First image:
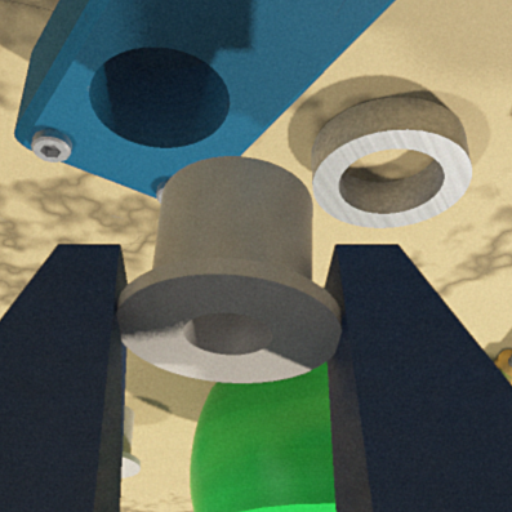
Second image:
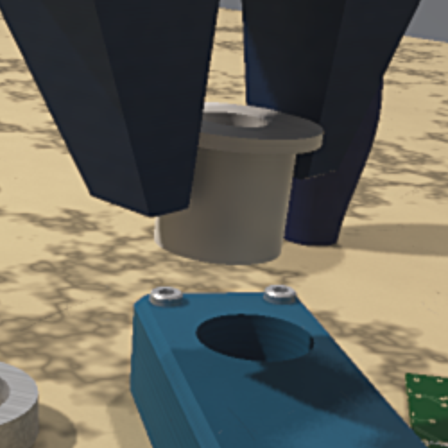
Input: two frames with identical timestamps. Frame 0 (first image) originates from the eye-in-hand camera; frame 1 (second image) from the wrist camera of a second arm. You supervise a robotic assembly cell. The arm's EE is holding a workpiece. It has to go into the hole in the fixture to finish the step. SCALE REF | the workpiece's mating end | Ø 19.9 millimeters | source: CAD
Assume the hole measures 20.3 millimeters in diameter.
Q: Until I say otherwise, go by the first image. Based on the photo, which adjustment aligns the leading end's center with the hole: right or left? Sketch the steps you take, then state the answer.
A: Leading end at [236, 206], hole at [159, 101]
Gap along the axis ≈ 18.5 mm
Pushed straight in, it lands at [239, 102]
Its miss has a component of 79.4 px right
Scale that way ≈ 6.96 px/mm
Offset = 79.4 / 6.96 = 11.4 mm
Answer: left
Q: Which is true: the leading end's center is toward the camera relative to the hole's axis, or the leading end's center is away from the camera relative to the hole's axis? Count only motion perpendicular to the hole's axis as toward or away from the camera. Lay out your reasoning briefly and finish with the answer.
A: The first image: leading end at [236, 206], hole at [159, 101]
The second image: leading end at [217, 244], hole at [254, 336]
Let g be the gap along the axis, d the offset away from the first image's camera, and s the offset to the right in the first image
s ≈ 11.4 mm
In the first image it looks 12.3 mm out along the axis: 0.72 g + 0.69 d - 0.05 s = 12.3
In the second image it looks -7.2 mm across the axis (right is positive): -0.73 d - 0.69 s = -7.2
Solving: g = 18.7 mm, d = -0.9 mm
Answer: toward
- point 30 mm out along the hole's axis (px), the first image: [143, 279]
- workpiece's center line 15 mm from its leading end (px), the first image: [229, 305]
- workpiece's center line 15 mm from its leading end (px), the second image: [229, 147]
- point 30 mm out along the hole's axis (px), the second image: [273, 161]
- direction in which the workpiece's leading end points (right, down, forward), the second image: [-0.10, 0.90, 0.43]
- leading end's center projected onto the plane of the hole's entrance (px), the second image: [208, 353]
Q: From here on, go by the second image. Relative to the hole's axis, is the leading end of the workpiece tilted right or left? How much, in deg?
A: left, 2°
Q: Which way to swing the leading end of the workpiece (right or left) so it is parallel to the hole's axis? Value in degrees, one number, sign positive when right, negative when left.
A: +2
